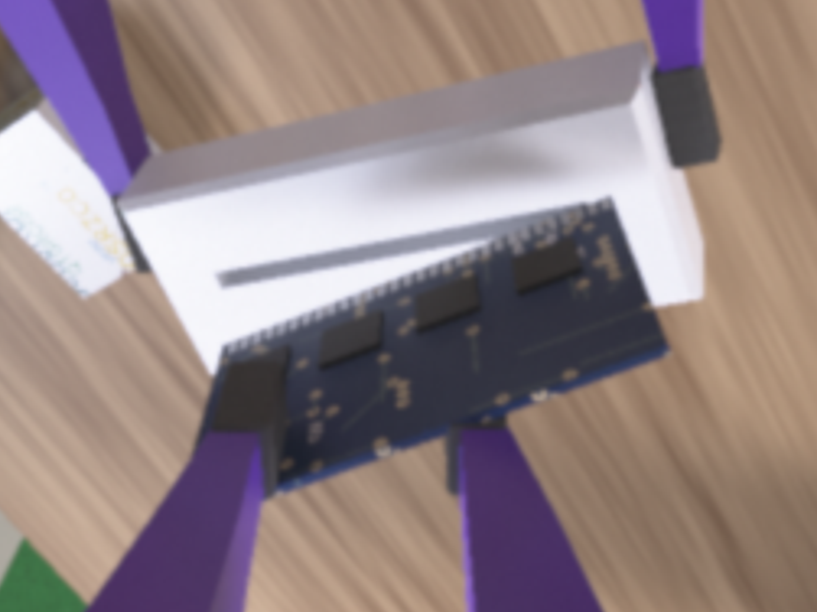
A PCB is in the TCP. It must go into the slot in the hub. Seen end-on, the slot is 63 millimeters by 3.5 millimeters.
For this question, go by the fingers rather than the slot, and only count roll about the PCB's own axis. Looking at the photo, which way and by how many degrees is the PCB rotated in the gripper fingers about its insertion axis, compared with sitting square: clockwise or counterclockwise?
counterclockwise, 22°

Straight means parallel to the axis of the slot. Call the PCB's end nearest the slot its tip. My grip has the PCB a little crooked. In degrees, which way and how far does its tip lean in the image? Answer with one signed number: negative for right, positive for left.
8°

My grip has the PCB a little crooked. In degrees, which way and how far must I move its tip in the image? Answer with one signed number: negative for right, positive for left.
-8°

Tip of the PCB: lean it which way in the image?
Right

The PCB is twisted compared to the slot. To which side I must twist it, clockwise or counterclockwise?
Clockwise

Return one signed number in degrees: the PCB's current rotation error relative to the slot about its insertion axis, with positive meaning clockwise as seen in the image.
-4

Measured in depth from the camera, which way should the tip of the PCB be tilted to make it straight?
Toward the camera

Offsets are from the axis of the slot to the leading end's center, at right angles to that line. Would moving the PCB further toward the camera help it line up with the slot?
No

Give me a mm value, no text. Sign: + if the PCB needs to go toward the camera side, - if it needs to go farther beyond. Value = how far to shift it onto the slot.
-5.1

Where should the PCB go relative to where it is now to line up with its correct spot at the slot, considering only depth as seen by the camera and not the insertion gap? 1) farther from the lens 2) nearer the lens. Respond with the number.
1

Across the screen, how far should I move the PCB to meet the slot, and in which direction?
4.3 mm to the left

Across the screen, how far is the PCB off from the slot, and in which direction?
4.3 mm to the right

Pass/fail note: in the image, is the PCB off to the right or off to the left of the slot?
Off to the right
